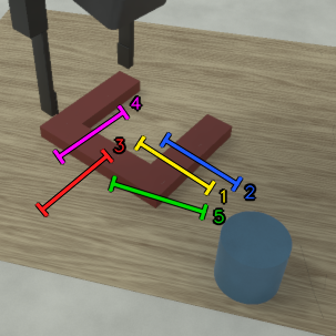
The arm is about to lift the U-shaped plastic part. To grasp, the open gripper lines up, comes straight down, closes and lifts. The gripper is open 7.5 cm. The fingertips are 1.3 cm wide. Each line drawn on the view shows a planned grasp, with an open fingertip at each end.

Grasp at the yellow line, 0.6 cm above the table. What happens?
It's held firmly, and lifts cleanly.
